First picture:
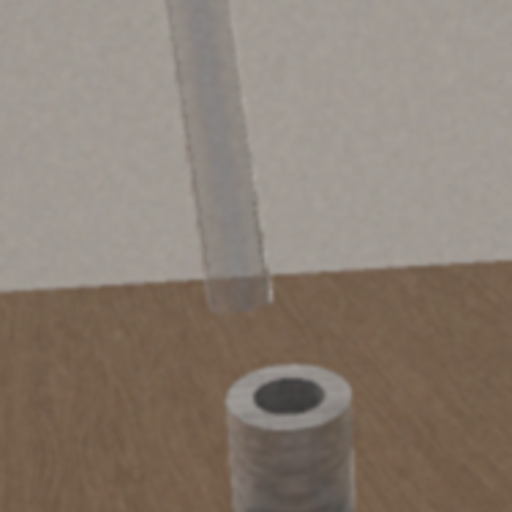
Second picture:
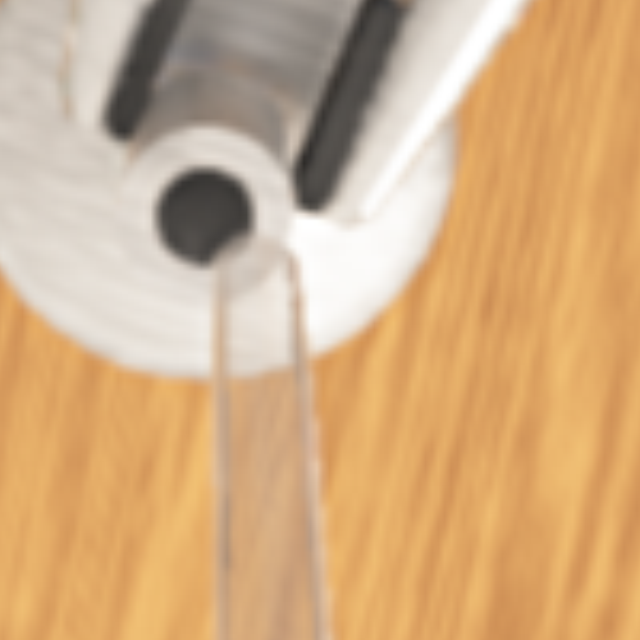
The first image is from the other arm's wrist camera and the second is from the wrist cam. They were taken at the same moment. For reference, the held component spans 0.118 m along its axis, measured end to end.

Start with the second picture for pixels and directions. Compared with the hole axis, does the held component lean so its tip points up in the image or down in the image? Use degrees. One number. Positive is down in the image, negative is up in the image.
-12

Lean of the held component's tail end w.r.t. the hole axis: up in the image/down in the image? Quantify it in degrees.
Down, 12 degrees

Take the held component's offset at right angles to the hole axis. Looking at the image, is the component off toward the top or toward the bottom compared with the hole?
It's off toward the bottom of the image.

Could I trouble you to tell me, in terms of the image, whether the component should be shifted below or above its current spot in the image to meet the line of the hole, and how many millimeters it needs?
Above, 2.3 mm

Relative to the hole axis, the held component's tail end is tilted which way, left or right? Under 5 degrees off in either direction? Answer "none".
none

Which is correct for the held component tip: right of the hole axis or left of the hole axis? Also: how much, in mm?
Right, 3.5 mm

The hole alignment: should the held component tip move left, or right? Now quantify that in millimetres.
Left, 3.5 mm

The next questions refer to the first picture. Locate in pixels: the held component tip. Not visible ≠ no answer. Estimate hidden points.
[240, 303]

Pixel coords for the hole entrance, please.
[289, 396]

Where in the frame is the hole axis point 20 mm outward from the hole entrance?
[279, 203]

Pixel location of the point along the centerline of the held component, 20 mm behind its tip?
[210, 93]

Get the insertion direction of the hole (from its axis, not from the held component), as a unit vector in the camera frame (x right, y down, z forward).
[0.03, 0.93, 0.36]

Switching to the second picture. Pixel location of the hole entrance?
[205, 216]

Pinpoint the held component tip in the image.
[257, 277]

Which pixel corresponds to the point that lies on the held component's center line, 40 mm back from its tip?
[269, 555]

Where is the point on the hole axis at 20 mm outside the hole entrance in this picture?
[202, 271]

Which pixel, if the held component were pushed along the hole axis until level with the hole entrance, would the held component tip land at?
[256, 251]

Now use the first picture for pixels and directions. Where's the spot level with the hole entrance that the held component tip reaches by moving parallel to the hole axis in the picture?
[246, 393]

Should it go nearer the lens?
Yes

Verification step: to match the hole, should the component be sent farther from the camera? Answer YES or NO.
NO

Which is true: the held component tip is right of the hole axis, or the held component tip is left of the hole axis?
Left

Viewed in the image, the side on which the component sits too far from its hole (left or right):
Left

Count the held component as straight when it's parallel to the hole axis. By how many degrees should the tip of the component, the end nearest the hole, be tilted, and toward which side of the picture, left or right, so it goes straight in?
5° to the left

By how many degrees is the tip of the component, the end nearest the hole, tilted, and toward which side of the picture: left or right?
5° to the right
